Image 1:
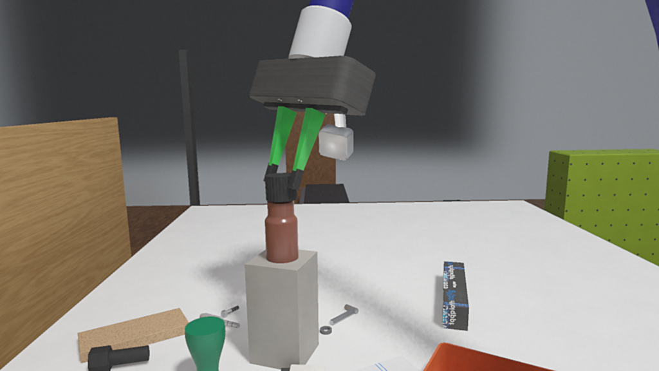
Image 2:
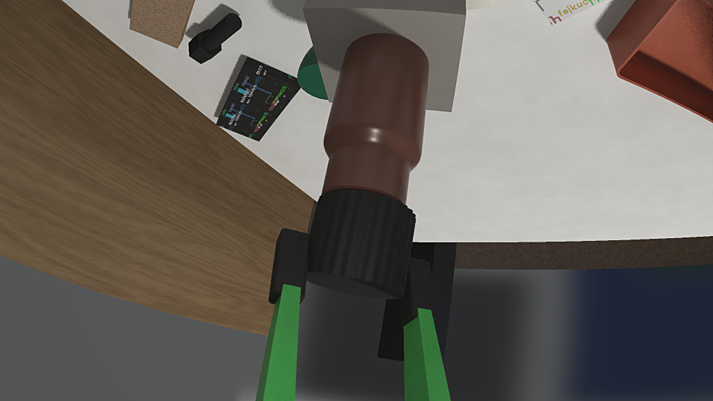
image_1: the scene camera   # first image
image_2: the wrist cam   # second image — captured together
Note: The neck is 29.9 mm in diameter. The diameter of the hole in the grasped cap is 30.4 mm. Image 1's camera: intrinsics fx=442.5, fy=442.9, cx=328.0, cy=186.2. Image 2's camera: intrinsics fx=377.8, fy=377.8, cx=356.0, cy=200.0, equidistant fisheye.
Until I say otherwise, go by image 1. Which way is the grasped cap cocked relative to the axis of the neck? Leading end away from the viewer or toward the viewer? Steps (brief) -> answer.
If it were straight, the grasped cap would be seen about 77° from end-on
It's seen about 79° from end-on
Its back end leans 79 - 77 = 2° away from the viewer, so its leading end points toward the viewer
Final answer: toward
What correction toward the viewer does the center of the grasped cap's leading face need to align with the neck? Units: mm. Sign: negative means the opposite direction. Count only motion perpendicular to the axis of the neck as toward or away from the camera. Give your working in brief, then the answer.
Image 1: leading end at (281, 199), neck at (280, 200)
Image 2: leading end at (366, 211), neck at (362, 205)
Let g be the gap along the axis, d the offset away from image 1's camera, and s the offset to the right in image 1
s ≈ 1.4 mm
In image 1 it looks 1.7 mm out along the axis: 0.98 g + 0.22 d = 1.7
In image 2 it looks 1.7 mm across the axis (right is positive): -0.56 d + 0.83 s = 1.7
Solving: g = 2.0 mm, d = -1.0 mm
Final answer: -1.0
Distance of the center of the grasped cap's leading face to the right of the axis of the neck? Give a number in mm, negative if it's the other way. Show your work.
Leading end at (281, 199), neck at (280, 200)
Gap along the axis ≈ 2.0 mm
Pushed straight on, it lands at (281, 200)
Its miss has a component of 1.3 px to the right
Scale that way ≈ 0.91 px/mm
Offset = 1.3 / 0.91 = 1.4 mm
Final answer: 1.4
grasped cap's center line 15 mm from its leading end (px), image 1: (281, 185)
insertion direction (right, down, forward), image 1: [0.01, 0.98, 0.19]
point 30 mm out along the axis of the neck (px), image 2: (348, 290)
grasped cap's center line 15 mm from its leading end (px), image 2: (358, 252)
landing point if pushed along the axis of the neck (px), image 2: (367, 206)
